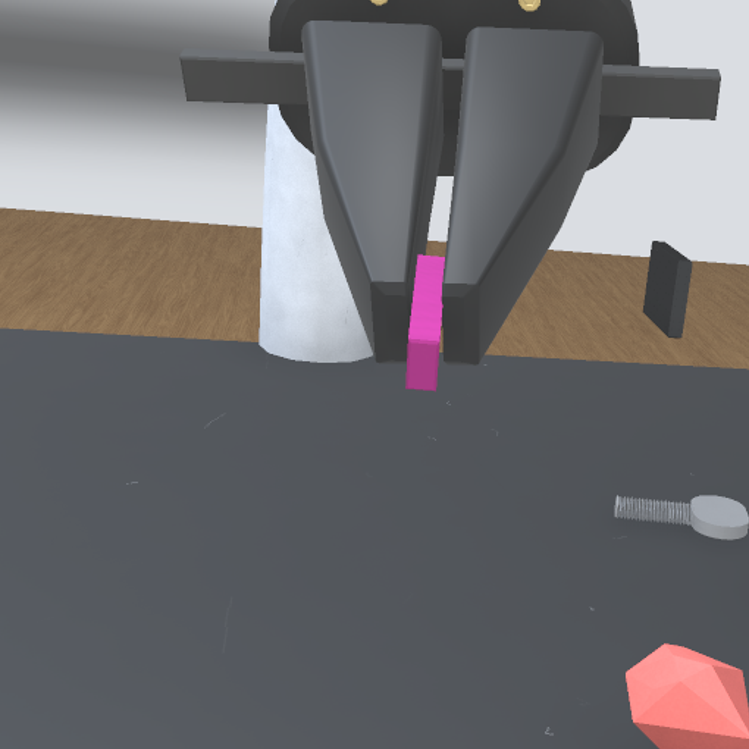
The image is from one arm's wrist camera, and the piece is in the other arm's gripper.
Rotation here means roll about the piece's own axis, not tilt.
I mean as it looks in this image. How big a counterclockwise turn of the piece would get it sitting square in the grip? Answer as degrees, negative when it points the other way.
+4.8
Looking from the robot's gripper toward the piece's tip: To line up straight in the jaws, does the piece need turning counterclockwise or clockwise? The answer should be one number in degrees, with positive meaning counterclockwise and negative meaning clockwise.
-4.8
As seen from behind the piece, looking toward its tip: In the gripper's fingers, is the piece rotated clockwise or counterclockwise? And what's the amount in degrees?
Counterclockwise, 4.8°
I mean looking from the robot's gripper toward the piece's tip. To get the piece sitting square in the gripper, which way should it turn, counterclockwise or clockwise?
Clockwise
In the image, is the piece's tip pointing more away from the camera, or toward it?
Toward
